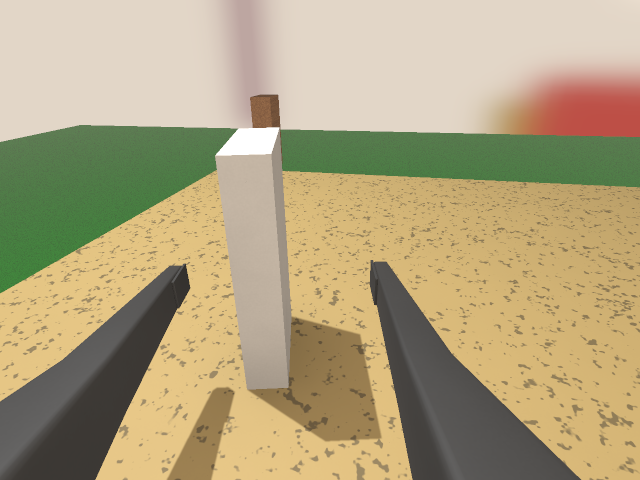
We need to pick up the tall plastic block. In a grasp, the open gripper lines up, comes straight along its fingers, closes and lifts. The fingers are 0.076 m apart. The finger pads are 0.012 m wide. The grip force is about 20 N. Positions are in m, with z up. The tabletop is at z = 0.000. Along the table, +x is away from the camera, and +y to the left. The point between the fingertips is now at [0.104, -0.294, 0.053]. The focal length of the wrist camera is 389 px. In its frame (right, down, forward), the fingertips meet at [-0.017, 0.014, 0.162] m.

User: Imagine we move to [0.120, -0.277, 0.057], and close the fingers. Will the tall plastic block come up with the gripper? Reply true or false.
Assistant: true

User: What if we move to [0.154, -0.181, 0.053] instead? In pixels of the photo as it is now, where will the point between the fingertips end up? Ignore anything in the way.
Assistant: [77, 229]
